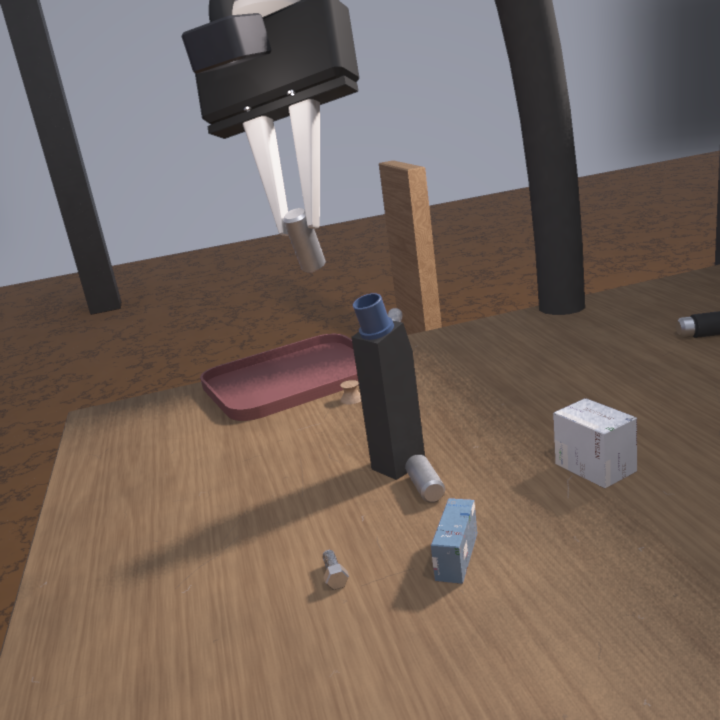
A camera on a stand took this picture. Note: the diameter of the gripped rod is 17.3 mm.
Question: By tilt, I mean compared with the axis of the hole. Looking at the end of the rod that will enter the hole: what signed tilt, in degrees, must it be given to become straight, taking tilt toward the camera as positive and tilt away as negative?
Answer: 6°
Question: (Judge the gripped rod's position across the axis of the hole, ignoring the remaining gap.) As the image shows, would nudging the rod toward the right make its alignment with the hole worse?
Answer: No
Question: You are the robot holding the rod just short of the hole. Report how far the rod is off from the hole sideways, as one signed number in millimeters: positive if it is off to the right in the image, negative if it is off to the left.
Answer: -25 mm
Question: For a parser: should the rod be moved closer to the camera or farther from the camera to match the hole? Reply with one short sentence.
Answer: It should be moved closer to the camera.
